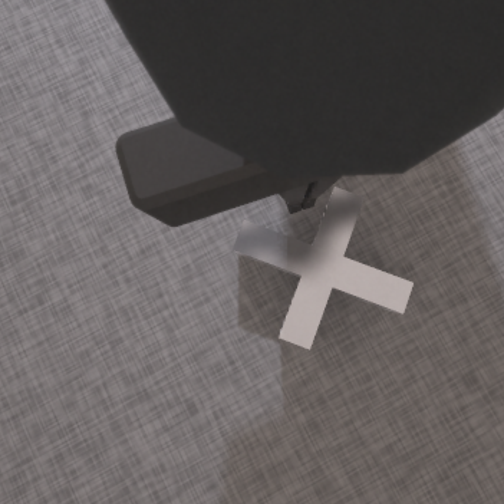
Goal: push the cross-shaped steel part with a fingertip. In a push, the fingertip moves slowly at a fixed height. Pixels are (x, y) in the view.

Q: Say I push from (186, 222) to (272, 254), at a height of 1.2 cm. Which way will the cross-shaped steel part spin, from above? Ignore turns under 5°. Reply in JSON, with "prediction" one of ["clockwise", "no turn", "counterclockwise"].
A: {"prediction": "no turn"}
